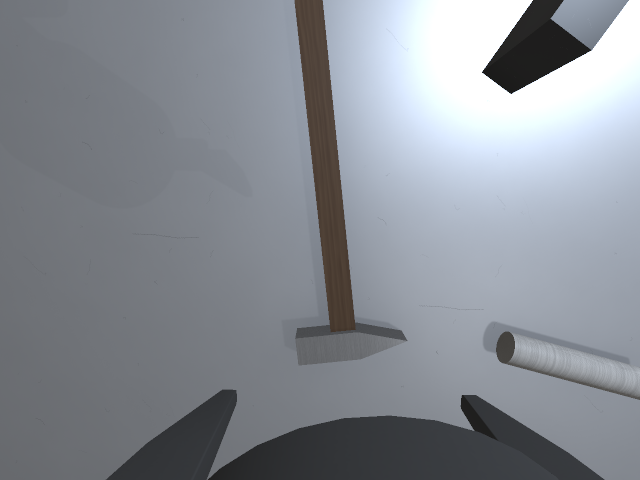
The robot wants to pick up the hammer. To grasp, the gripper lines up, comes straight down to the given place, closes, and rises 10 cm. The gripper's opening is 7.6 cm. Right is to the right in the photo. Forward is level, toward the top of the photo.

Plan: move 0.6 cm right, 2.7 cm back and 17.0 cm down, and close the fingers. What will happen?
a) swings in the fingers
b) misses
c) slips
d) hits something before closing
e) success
e

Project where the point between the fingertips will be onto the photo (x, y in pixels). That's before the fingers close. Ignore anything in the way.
[341, 313]

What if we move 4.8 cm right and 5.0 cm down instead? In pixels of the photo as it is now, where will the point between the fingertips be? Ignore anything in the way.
[441, 340]

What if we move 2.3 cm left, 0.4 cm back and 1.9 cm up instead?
[274, 448]
